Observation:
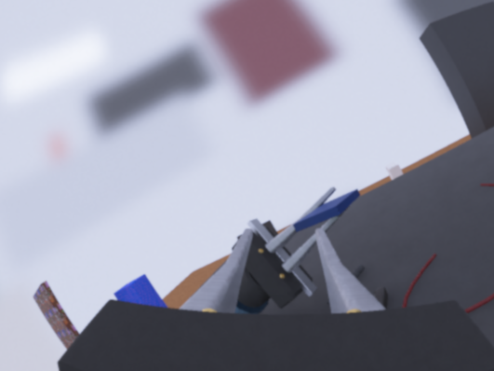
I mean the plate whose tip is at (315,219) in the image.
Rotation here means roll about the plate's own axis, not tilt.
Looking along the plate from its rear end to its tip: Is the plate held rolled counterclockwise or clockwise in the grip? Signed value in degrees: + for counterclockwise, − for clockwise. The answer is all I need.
21
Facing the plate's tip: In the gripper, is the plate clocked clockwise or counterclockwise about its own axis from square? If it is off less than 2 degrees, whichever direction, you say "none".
Clockwise
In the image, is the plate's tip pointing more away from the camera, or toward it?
Toward
